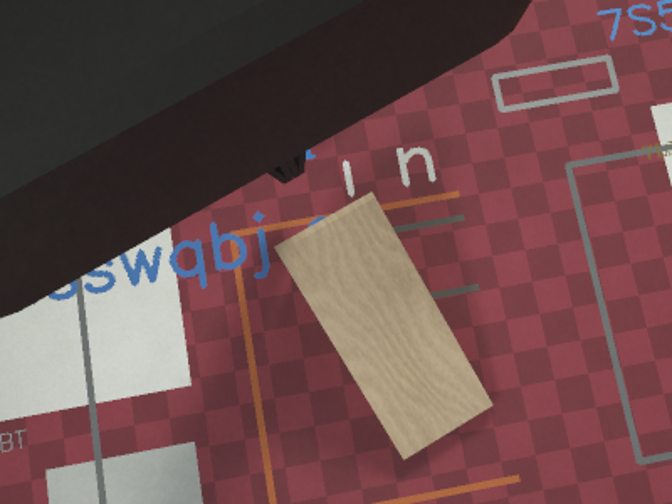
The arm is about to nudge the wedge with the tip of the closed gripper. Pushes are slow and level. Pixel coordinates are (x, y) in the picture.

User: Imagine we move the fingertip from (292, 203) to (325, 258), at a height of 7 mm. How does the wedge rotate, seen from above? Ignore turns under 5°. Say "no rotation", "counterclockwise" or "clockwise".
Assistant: no rotation
